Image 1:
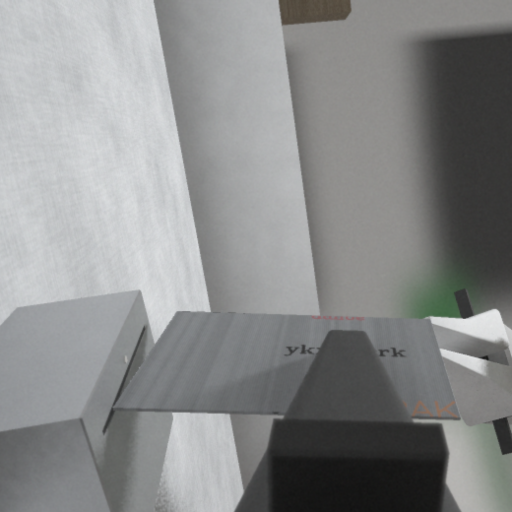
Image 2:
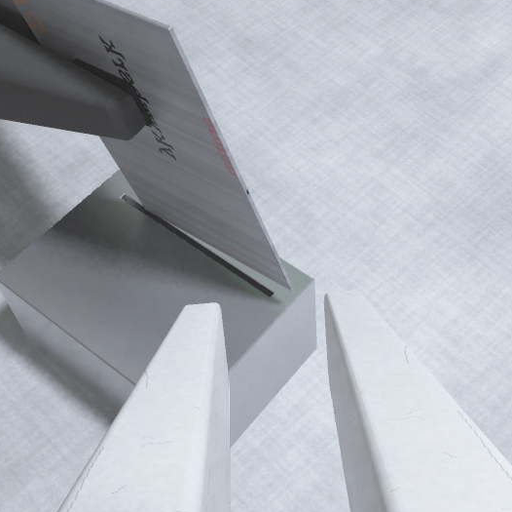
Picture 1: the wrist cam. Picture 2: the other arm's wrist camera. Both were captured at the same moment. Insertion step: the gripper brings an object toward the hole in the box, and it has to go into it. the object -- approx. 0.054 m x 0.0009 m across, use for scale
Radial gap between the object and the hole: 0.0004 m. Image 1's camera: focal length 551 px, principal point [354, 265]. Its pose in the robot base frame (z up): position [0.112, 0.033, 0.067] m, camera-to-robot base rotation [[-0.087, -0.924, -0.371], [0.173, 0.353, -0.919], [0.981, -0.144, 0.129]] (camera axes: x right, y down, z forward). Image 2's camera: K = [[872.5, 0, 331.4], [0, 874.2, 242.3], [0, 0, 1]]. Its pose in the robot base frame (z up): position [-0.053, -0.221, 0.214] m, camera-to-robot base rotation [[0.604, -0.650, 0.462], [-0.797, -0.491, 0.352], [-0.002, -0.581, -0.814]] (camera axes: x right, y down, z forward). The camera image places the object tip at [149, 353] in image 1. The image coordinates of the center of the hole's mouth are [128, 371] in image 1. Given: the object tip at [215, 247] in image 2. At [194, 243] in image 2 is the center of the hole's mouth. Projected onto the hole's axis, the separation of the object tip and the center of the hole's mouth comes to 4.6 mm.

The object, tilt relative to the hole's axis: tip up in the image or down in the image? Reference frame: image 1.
up

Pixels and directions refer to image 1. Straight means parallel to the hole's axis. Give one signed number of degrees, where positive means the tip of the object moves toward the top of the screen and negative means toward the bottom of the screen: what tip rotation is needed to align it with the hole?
-11

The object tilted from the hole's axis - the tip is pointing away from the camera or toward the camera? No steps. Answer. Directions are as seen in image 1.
away

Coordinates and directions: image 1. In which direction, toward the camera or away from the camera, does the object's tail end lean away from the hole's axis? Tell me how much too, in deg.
toward, 5°

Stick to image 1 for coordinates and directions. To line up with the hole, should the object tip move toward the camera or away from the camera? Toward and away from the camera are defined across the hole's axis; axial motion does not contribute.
toward

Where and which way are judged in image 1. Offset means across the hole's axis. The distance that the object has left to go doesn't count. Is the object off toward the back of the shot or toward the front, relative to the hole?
Toward the back

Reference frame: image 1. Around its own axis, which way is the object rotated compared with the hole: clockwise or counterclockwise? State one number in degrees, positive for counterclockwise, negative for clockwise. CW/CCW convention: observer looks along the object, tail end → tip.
0

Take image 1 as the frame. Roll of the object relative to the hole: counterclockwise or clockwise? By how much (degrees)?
0°
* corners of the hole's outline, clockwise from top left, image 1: [144, 325], [145, 329], [105, 435], [103, 429]
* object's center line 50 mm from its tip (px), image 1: [321, 358]
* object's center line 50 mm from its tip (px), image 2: [143, 118]
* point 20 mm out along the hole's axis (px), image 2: [184, 197]
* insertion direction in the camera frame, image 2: [0.00, 0.58, 0.81]
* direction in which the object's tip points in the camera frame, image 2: [0.21, 0.57, 0.80]
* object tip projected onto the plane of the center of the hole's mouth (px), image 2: [217, 256]
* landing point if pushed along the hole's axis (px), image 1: [133, 355]

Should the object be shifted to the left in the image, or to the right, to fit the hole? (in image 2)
It should be shifted to the left.

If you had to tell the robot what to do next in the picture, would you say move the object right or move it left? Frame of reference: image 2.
I'd say move it left.
